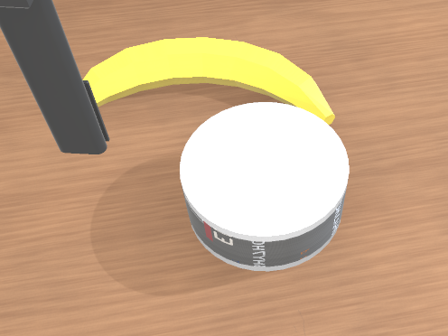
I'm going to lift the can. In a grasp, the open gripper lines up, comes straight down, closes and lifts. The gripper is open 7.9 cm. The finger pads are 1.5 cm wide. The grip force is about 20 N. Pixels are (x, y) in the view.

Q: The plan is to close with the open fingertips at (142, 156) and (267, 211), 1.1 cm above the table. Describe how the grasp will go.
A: A finger hits the can on the way in.
